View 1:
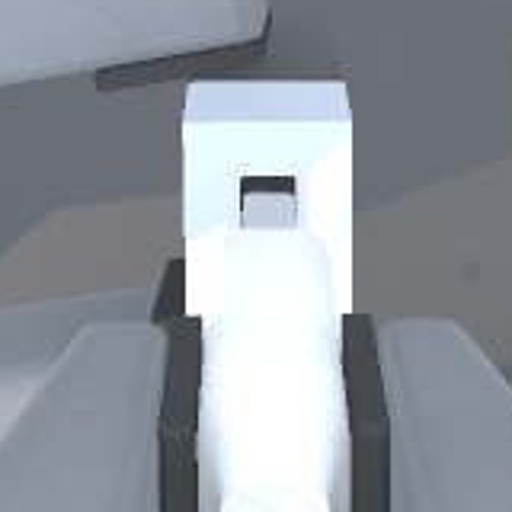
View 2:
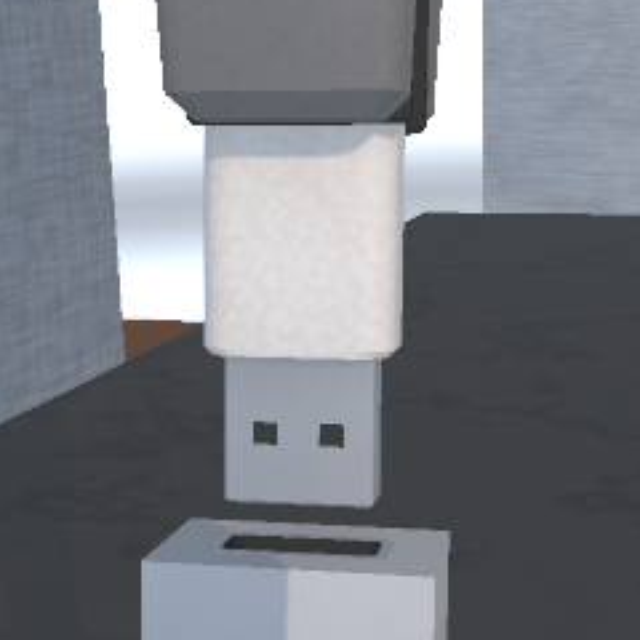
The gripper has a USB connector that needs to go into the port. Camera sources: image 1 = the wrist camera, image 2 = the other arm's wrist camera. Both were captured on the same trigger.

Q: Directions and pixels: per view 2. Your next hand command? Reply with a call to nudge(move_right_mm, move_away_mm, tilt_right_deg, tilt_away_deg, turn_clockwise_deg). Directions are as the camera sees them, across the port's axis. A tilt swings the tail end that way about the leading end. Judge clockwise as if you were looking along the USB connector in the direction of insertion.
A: nudge(0.0, 0.0, 0, 0, 0)

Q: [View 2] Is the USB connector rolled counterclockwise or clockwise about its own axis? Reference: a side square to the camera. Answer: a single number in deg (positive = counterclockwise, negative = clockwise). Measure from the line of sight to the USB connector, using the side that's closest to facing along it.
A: -10
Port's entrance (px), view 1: (268, 241)
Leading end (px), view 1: (268, 257)
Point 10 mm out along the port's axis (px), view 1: (269, 285)
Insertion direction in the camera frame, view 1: [0.00, -0.19, 0.98]
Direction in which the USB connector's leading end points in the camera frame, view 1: [0.00, -0.19, 0.98]
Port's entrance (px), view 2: (302, 545)
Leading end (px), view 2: (302, 499)
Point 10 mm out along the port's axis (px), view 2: (303, 423)
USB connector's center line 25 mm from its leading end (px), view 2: (305, 187)
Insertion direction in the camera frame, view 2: [-0.01, 0.99, 0.12]
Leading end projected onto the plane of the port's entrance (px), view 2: (302, 545)
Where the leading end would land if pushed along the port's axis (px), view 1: (268, 241)
